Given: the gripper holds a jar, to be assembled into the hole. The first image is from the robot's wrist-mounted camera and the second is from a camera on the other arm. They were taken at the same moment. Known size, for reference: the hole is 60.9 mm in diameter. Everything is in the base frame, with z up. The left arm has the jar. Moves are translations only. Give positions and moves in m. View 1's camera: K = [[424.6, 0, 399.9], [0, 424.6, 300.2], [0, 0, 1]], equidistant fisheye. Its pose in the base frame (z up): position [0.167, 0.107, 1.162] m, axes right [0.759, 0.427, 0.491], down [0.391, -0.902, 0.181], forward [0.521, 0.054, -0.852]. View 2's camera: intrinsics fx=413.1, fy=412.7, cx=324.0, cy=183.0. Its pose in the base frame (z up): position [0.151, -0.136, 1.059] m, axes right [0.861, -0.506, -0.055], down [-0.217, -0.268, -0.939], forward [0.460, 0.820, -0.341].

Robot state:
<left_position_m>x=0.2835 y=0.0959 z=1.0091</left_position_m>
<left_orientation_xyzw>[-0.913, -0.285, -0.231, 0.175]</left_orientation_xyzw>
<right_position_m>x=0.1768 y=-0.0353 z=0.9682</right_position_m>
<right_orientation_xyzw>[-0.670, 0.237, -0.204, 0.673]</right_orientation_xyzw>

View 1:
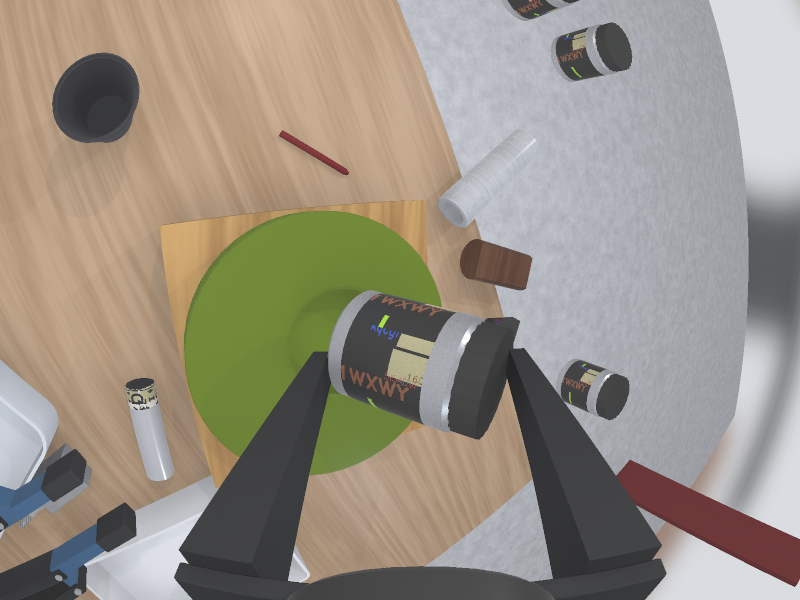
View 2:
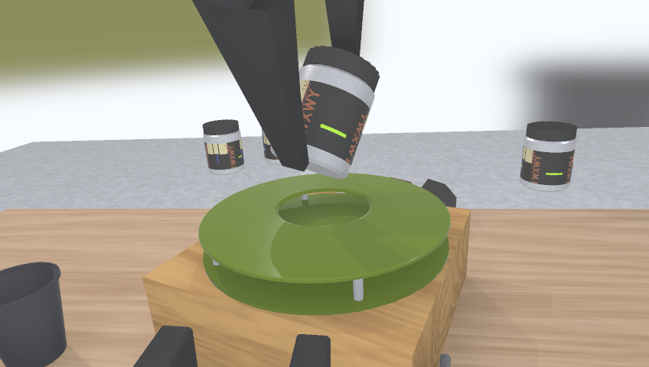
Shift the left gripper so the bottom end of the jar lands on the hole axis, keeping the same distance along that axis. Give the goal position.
x=0.2900 y=0.0894 z=1.0091
